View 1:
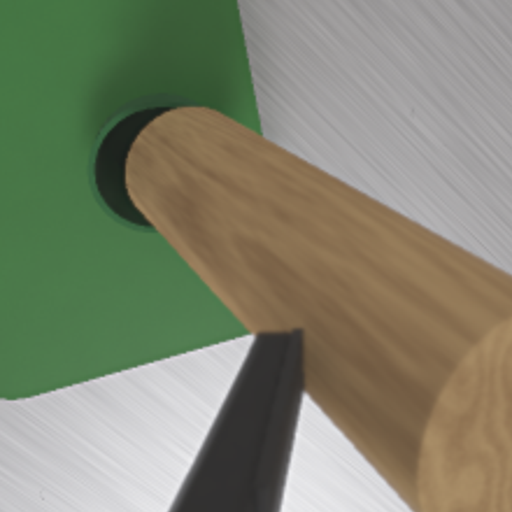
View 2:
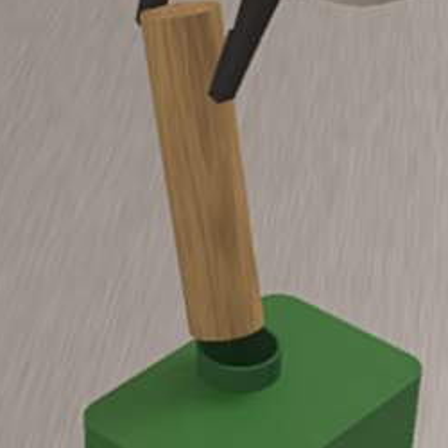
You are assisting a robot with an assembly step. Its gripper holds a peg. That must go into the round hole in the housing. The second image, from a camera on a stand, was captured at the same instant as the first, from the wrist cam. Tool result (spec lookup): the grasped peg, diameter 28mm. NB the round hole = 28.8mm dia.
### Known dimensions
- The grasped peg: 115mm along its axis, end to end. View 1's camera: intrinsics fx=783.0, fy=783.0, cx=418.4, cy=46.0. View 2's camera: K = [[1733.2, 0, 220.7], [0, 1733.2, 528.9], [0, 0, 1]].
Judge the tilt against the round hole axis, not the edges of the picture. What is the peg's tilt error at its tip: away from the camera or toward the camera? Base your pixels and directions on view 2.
The tip is off by 15° toward the camera.

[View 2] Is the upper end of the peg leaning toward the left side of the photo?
Yes

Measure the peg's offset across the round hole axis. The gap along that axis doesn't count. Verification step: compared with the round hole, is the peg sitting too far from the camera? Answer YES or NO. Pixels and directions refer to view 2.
YES

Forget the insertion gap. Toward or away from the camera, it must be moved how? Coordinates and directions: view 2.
Toward the camera

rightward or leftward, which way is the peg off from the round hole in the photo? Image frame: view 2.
leftward

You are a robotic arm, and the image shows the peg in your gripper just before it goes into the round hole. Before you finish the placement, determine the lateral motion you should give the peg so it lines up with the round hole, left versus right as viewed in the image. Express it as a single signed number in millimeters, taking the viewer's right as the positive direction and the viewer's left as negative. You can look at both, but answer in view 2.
+5.0 mm
